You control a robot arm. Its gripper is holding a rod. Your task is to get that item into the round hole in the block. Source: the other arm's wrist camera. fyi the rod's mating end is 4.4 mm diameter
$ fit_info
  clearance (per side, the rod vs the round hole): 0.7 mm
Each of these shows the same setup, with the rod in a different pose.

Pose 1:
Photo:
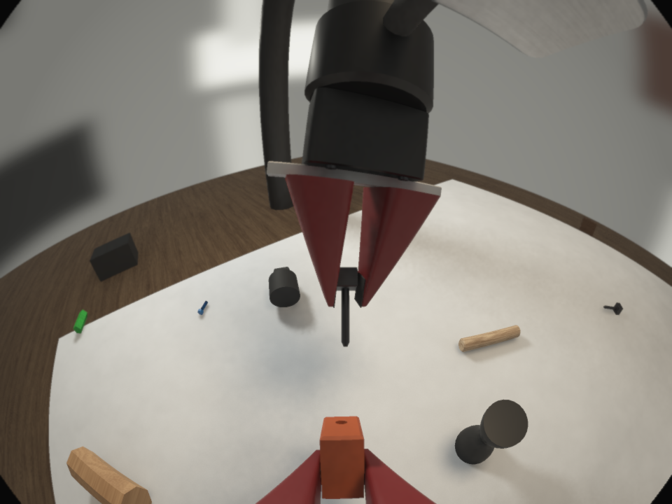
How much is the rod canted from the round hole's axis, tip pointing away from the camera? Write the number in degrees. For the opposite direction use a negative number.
-1.1
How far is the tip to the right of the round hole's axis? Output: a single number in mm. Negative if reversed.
3
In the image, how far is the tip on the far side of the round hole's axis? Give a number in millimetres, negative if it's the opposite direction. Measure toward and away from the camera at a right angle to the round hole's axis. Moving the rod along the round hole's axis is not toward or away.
9
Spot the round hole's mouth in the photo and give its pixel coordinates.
(341, 422)
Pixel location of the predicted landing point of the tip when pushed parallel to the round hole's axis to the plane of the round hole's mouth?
(347, 416)
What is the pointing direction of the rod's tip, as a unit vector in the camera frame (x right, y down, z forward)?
[0.00, 0.94, -0.34]

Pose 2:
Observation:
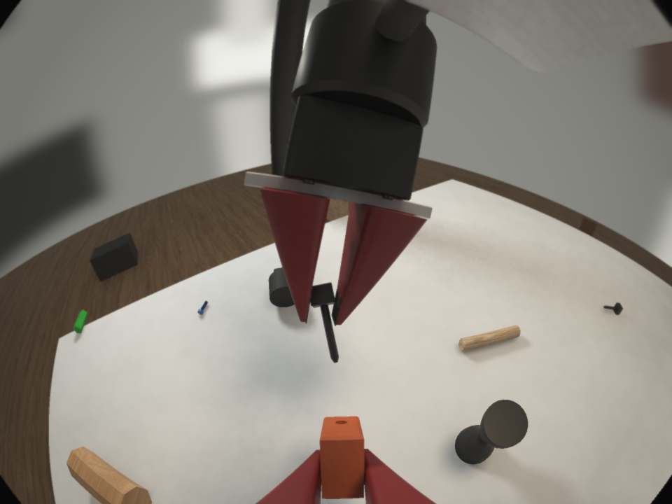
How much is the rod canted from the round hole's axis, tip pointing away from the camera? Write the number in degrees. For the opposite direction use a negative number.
1.9
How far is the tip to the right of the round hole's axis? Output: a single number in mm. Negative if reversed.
-2
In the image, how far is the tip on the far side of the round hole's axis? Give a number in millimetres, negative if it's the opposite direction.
10
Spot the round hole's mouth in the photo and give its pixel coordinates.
(341, 422)
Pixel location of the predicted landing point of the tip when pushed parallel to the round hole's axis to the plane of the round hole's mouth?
(337, 416)
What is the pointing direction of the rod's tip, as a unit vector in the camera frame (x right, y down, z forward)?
[0.20, 0.94, -0.28]

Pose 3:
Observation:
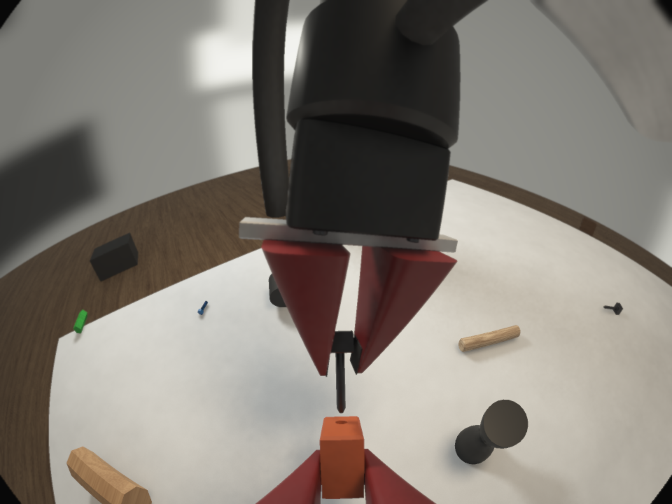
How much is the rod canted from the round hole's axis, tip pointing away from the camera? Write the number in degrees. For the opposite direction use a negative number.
0.0
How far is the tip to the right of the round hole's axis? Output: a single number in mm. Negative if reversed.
0
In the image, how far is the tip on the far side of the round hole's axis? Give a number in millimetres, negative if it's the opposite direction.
0
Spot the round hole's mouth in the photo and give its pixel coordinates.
(341, 422)
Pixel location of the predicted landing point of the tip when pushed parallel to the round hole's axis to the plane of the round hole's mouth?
(341, 422)
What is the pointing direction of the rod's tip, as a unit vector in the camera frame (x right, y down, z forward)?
[0.02, 0.95, -0.32]

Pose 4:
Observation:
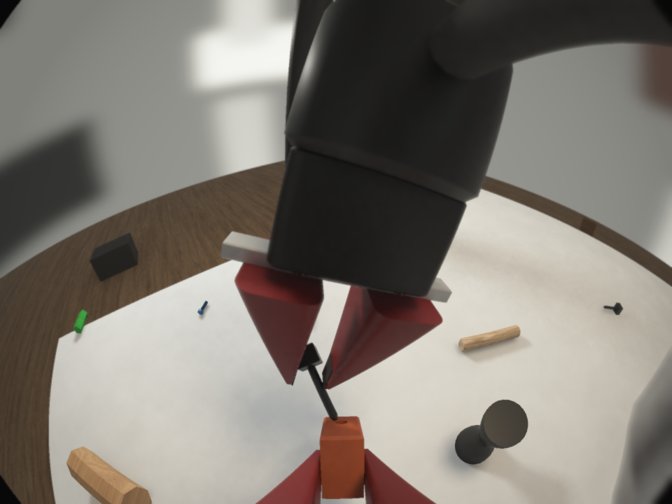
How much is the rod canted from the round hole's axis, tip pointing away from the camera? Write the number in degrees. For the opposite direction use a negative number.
-15.2
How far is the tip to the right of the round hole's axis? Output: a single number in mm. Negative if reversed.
-3
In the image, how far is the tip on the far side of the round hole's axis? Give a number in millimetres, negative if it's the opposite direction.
1
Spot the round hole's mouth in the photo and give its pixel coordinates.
(341, 422)
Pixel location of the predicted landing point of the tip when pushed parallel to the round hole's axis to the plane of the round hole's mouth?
(335, 421)
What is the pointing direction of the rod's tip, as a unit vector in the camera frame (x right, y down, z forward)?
[0.41, 0.75, -0.51]

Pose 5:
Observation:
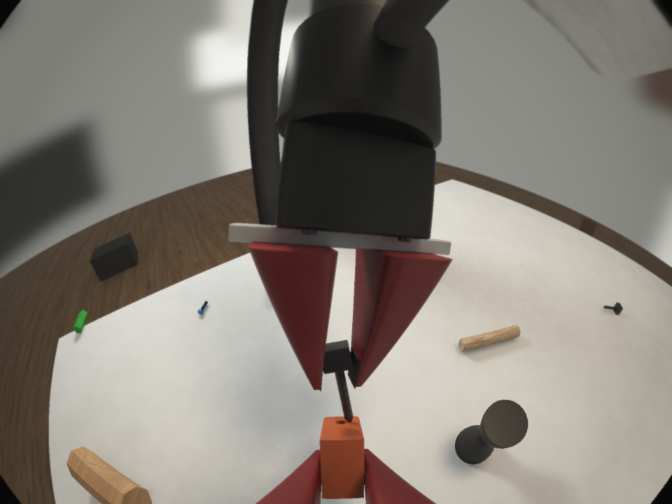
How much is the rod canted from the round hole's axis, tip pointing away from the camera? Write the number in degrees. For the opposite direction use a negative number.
15.1
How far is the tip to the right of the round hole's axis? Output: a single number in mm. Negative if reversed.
4
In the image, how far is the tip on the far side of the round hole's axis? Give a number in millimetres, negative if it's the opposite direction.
-1
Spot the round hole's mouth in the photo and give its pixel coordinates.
(341, 422)
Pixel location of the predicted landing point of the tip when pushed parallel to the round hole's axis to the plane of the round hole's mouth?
(349, 422)
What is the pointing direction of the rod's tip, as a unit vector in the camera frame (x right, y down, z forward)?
[0.18, 0.98, -0.06]

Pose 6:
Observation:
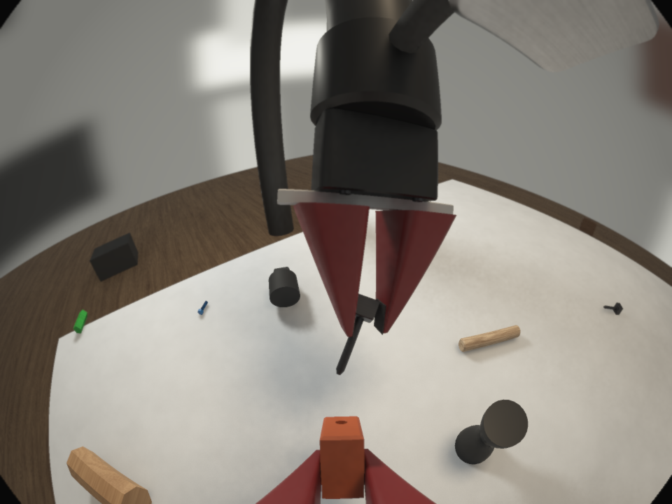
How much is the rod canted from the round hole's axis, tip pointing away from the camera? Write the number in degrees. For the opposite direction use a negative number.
-4.9
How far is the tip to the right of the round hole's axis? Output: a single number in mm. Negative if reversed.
-1
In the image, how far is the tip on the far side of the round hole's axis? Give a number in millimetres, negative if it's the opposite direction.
4
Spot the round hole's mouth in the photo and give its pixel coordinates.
(341, 422)
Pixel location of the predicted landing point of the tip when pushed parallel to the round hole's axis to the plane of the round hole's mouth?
(339, 419)
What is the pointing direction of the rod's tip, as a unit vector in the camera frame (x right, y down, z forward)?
[-0.36, 0.86, -0.37]

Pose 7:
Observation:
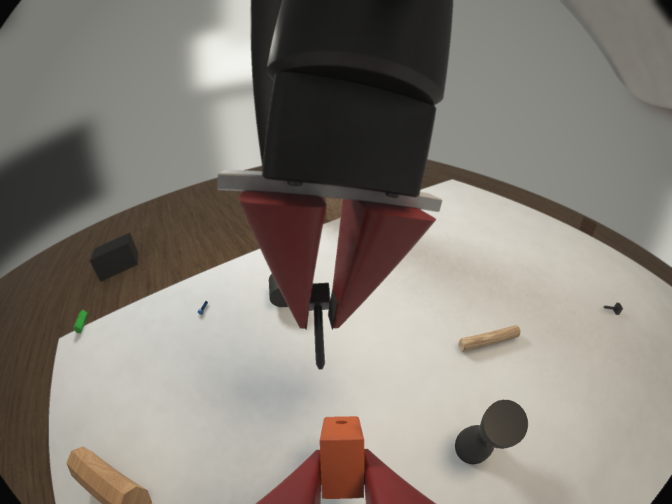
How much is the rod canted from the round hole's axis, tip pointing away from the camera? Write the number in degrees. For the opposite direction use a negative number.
-11.9
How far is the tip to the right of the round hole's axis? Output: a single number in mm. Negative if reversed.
-9
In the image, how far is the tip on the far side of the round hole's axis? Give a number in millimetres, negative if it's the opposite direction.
-5
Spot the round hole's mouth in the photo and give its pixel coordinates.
(341, 422)
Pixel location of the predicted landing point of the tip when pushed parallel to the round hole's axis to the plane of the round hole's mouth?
(322, 425)
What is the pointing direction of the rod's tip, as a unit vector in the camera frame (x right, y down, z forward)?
[0.06, 0.86, -0.51]

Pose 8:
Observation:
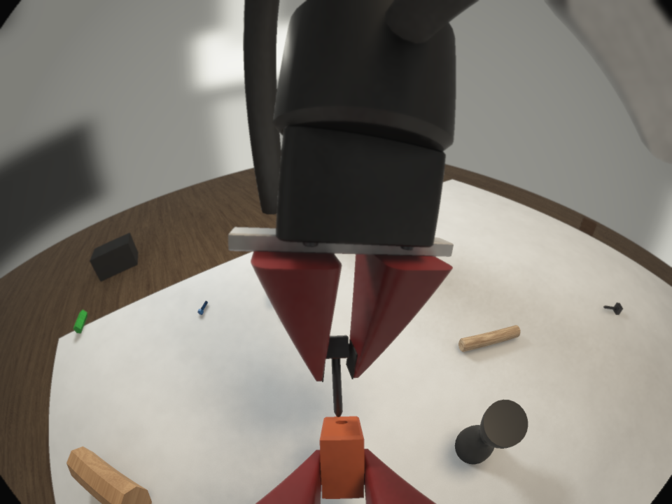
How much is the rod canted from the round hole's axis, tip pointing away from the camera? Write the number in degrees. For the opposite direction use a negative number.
1.8
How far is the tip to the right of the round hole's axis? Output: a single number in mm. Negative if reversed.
-1
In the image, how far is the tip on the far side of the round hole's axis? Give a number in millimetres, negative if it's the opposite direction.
1
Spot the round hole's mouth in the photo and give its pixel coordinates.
(341, 422)
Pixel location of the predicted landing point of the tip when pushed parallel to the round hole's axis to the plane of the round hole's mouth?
(338, 421)
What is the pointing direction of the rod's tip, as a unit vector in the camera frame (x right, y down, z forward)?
[0.04, 0.96, -0.29]
